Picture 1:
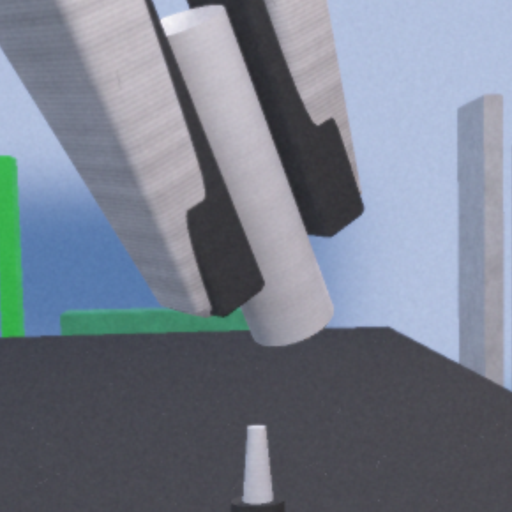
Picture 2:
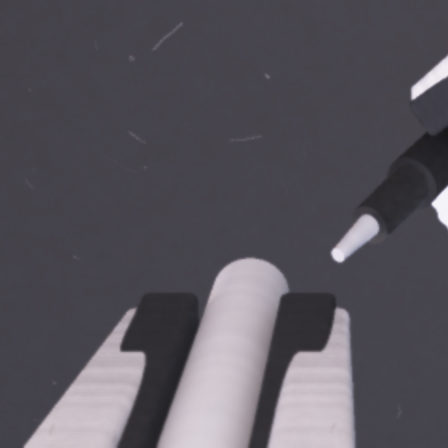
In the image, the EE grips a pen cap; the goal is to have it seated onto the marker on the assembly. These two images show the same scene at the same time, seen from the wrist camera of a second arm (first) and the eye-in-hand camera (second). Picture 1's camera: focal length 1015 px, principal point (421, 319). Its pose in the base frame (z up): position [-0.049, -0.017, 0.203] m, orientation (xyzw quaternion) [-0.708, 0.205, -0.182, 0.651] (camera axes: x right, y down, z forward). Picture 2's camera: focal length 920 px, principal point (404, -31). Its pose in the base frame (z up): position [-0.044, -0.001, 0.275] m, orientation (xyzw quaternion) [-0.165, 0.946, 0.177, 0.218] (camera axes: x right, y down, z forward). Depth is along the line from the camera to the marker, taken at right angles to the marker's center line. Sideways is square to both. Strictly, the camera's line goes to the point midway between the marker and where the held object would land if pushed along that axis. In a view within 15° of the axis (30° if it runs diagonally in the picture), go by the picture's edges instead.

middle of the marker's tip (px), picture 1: (256, 426)
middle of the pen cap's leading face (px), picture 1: (294, 323)
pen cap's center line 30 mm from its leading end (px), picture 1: (198, 79)
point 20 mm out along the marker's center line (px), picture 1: (253, 247)
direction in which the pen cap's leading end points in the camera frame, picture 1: [0.26, 0.83, 0.49]
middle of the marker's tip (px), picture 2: (338, 255)
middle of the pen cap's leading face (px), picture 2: (251, 291)
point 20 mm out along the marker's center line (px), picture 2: (247, 343)
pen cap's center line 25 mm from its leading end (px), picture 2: (215, 421)
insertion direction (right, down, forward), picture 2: [0.48, -0.27, 0.83]
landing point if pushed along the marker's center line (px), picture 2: (300, 247)
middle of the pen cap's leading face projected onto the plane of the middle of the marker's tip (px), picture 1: (295, 419)
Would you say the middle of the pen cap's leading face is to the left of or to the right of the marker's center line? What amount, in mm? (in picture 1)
right, 4.4 mm
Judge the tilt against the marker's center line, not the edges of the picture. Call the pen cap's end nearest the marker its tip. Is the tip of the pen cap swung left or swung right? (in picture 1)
It's swung right.
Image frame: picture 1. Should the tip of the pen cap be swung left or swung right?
It should be swung left.
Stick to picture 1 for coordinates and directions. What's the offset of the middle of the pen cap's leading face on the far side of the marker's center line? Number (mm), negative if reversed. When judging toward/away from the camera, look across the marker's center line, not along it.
+4.7
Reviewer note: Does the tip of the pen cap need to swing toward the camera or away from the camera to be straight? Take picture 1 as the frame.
The tip needs to swing 24° toward the camera.
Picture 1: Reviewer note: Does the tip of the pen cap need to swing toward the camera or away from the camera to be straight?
The tip needs to swing 24° toward the camera.
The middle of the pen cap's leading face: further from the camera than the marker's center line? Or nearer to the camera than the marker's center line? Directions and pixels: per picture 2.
further
